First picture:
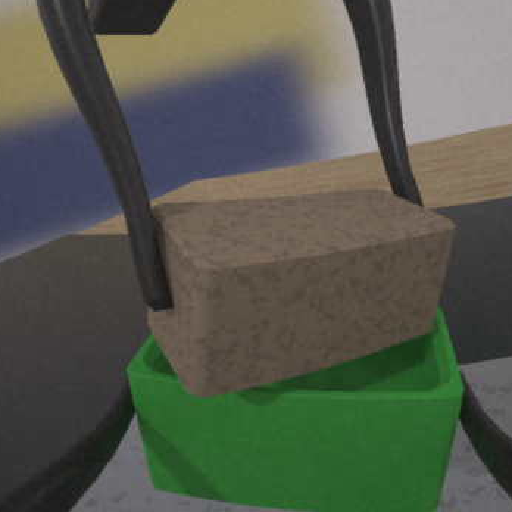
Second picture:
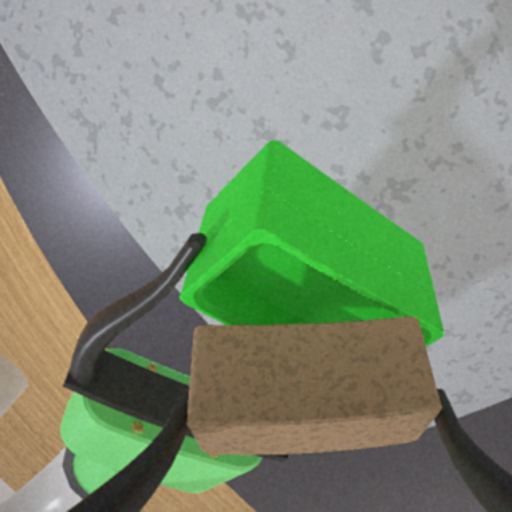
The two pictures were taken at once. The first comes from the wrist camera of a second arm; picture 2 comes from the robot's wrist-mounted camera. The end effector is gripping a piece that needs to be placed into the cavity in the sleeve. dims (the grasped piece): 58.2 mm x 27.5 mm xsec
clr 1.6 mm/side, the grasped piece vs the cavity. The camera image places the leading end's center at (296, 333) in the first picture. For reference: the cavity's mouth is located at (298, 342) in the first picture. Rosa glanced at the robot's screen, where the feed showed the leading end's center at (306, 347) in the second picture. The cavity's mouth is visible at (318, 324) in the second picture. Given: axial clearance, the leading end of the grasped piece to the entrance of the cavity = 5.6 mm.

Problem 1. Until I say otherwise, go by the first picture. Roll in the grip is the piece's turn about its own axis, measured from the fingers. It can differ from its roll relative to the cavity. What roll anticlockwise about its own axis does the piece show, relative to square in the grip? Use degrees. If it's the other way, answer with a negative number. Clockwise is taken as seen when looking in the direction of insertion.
-3

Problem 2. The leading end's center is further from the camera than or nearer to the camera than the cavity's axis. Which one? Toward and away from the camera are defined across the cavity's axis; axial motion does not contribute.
Nearer

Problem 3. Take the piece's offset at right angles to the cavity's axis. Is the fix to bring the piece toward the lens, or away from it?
Away from the lens, 4.7 mm.

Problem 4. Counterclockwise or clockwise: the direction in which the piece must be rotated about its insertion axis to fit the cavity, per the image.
clockwise

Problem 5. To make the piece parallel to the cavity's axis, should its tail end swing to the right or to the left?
Left

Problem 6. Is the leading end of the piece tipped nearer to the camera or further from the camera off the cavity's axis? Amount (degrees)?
Further, 1°

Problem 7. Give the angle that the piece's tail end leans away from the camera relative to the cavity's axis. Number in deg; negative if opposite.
-1
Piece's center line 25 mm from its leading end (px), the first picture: (311, 228)
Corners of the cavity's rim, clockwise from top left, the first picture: (189, 300), (427, 311), (444, 384), (145, 365)
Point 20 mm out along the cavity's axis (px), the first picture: (298, 265)
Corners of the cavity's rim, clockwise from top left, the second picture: (194, 300), (262, 243), (431, 336), (357, 377)
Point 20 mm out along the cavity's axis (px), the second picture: (317, 386)
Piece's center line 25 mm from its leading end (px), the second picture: (314, 431)
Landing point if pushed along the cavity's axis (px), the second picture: (306, 330)
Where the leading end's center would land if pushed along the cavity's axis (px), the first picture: (296, 354)

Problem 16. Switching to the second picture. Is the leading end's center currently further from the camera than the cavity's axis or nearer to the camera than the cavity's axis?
Further

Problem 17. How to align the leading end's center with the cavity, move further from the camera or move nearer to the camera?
Nearer
